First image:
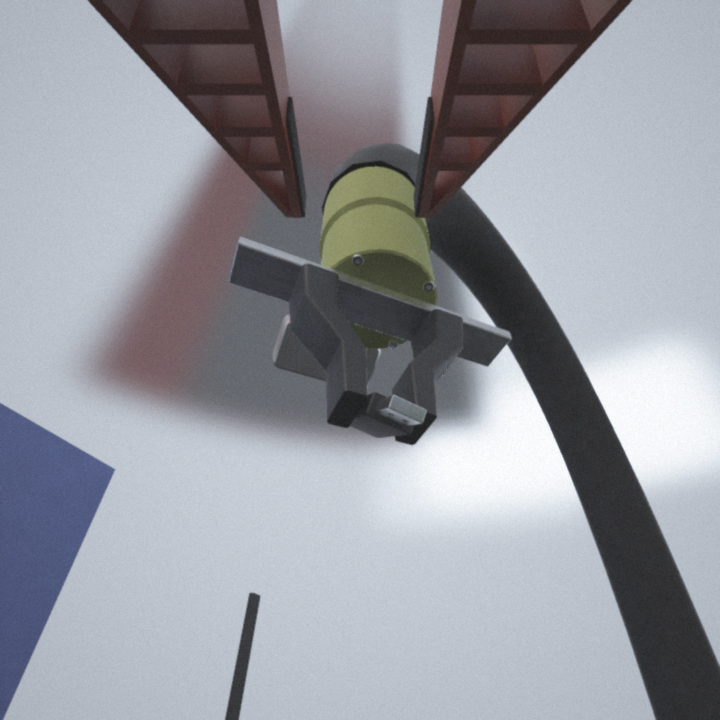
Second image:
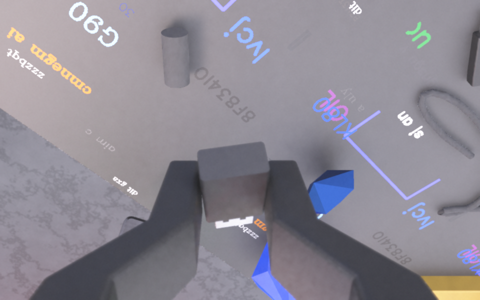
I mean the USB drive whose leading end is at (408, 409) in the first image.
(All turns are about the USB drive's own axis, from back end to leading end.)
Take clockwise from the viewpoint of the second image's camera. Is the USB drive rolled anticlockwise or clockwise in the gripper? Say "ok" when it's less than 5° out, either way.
anticlockwise
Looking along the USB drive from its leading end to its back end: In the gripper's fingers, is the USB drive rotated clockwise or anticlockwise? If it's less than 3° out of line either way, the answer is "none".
clockwise
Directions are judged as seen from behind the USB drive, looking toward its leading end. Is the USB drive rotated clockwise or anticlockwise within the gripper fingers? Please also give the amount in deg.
anticlockwise, 9°
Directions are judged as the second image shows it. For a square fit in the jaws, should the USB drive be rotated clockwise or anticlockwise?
clockwise
